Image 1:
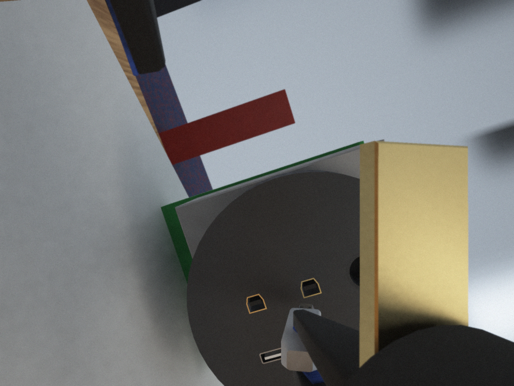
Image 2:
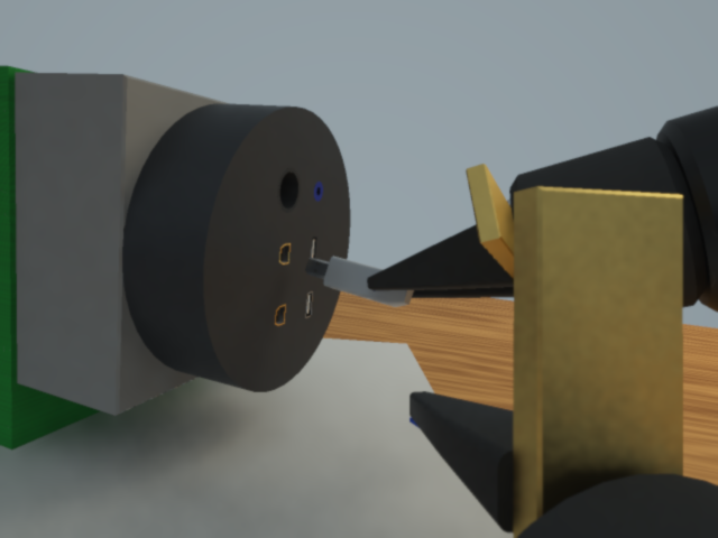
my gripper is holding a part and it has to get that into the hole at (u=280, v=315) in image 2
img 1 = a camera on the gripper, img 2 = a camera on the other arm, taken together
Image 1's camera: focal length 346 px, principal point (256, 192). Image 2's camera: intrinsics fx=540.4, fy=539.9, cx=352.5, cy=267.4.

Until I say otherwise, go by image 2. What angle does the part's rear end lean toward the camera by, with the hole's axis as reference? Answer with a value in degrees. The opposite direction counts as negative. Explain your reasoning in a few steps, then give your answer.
Tip at (310, 266)
50 mm back along its center line: (407, 293)
If it were straight, that would be at (413, 283)
The difference has a component of 3.5 px toward the camera
At about 0.64 px/mm, that's 3.5 / 0.64 = 5.5 mm
Its rear end leans asin(5.5 / 50) = 6° that way, so its tip points away from the camera
Answer: 6

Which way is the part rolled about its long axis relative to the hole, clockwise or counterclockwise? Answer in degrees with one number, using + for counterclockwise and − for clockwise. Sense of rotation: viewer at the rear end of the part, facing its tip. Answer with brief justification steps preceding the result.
Across its tip, its midline runs from (307, 274) to (313, 257)
Matched to the hole, that would run from (309, 274) to (311, 257)
So it's rolled about 18° clockwise
Answer: -18

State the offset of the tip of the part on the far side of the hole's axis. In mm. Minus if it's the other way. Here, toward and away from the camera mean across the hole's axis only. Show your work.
Image 2: tip at (310, 266), hole at (280, 315)
Image 1: tip at (306, 311), hole at (255, 303)
Let g be the gap along the axis, d the offset away from image 2's camera, and s the offset downward in image 2
s ≈ -25.2 mm
In image 2 it looks 8.7 mm out along the axis: 0.88 g + 0.48 d + 0.03 s = 8.7
In image 1 it looks -1.4 mm out along the axis: 0.4 g + 0.89 d + 0.24 s = -1.4
Solving: g = 10.5 mm, d = 0.5 mm
Answer: 0.5
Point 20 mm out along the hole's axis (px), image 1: (251, 321)
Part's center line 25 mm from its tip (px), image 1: (303, 331)
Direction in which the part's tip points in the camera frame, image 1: [0.18, 0.01, 0.98]
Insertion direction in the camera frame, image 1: [0.08, -0.09, 0.99]
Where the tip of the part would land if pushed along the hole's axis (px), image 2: (291, 262)
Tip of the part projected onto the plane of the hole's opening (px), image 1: (305, 302)
